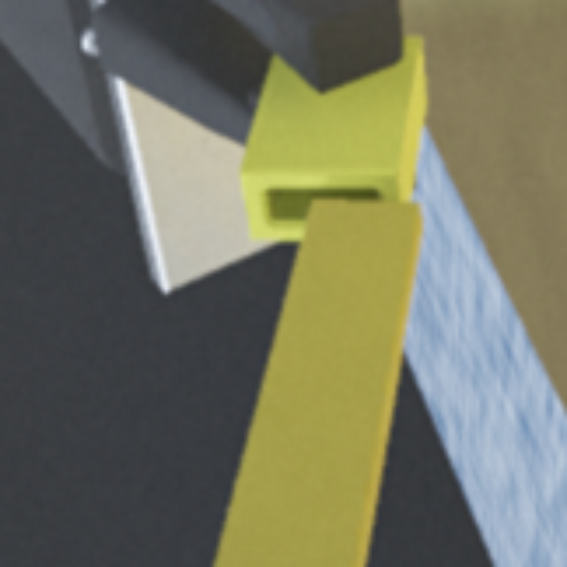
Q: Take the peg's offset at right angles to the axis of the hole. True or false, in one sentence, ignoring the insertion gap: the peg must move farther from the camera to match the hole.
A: True, it must move farther from the camera.
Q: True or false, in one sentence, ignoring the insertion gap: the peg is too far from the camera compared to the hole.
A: False, it is not too far from the camera.
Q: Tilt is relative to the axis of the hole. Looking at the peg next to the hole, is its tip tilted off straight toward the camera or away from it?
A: Its tip is tilted off toward the camera.
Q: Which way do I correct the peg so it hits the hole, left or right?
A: left
